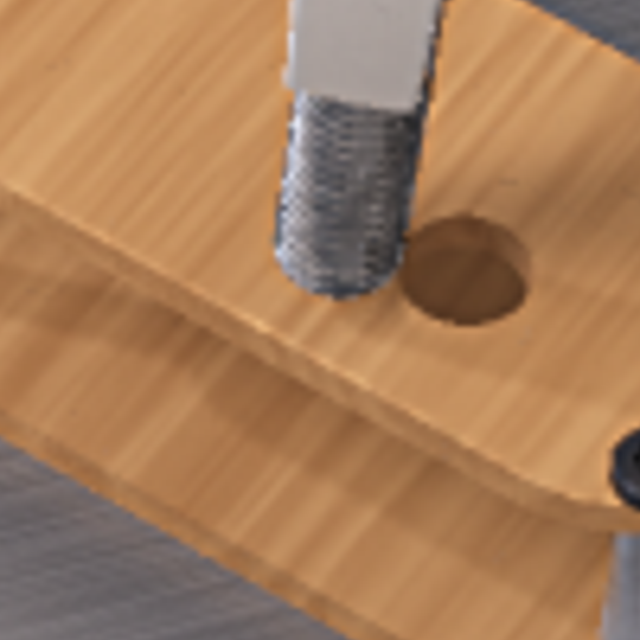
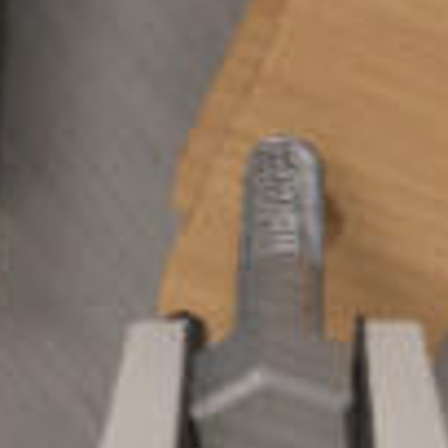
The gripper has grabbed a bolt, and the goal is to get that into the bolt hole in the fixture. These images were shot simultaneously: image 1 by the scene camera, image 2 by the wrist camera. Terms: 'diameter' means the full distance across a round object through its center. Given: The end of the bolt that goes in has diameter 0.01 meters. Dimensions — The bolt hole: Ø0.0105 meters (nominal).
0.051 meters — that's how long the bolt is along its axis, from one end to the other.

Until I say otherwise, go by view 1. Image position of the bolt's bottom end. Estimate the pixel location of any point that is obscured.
(338, 249)
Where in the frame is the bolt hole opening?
(465, 270)
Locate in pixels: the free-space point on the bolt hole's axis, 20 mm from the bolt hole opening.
(482, 104)
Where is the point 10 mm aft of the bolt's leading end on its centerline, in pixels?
(350, 170)
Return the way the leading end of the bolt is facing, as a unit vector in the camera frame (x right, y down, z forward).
[-0.09, 0.53, 0.84]
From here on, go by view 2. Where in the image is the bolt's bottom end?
(284, 168)
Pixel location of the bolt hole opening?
(302, 222)
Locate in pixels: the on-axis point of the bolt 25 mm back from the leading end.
(280, 287)
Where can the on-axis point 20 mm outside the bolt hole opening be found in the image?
(305, 310)
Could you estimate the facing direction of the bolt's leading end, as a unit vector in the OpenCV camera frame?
[0.02, -0.50, 0.87]
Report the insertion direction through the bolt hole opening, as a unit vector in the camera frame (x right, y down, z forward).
[0.00, -0.45, 0.89]
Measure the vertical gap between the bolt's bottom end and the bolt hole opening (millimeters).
3.0 mm
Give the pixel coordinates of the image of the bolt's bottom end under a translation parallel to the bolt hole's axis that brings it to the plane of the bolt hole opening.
(284, 156)
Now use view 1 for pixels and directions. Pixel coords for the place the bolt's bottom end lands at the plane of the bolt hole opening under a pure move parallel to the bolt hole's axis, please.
(336, 273)
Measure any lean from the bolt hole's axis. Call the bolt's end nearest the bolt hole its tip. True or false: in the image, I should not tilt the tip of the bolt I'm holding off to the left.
True
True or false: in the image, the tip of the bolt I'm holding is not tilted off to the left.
False
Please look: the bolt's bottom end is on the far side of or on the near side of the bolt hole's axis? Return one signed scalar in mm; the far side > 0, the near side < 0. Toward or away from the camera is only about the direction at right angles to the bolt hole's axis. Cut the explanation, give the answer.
-1.4
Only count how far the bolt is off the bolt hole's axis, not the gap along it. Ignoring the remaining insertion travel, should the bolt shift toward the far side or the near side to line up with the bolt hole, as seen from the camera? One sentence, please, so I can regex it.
It should shift toward the far side.
